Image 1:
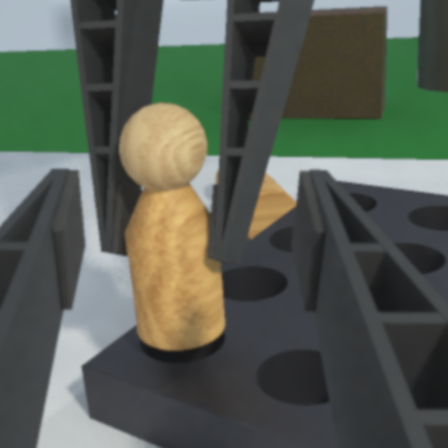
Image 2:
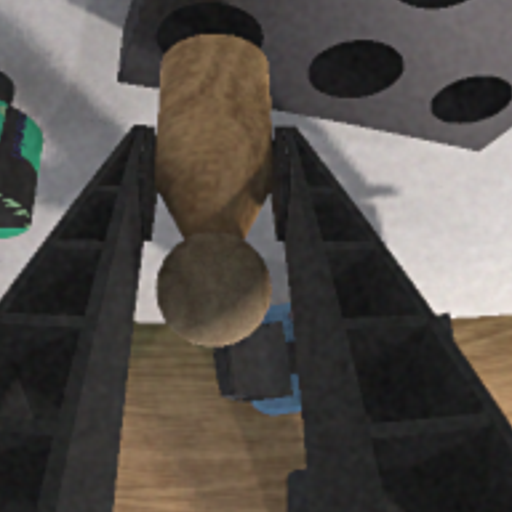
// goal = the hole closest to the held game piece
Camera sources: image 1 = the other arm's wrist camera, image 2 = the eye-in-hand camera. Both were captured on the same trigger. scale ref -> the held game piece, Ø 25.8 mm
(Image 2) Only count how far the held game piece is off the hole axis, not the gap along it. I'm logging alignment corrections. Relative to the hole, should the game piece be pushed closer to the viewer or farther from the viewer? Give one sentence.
It should be pushed closer to the viewer.
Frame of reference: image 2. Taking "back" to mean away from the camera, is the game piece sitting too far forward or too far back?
too far back
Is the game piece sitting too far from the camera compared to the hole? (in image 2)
Yes
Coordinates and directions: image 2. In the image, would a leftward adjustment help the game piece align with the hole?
Yes
